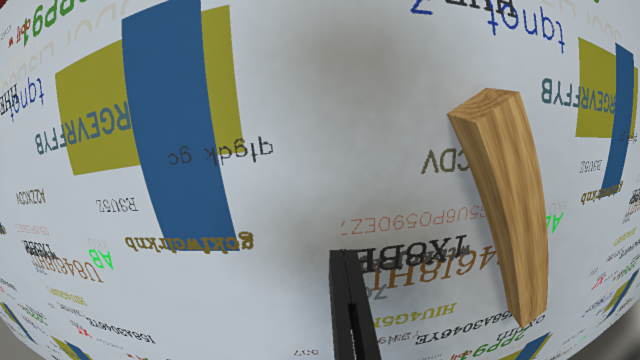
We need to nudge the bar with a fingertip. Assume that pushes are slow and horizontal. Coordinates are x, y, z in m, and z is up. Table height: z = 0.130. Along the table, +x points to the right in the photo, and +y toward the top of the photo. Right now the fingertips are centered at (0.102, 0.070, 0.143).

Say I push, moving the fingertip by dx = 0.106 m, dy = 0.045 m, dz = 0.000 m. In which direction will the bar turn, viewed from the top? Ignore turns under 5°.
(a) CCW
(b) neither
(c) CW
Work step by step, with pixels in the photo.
The push goes from (342, 263) to (572, 153).
In the photo, it goes mostly right.
The center of mass is at (520, 242). Projected to the push's height, it's at (524, 245).
The push's line passes above the center of mass.
Pushing right, above the center of mass, turns it clockwise.
Answer: c
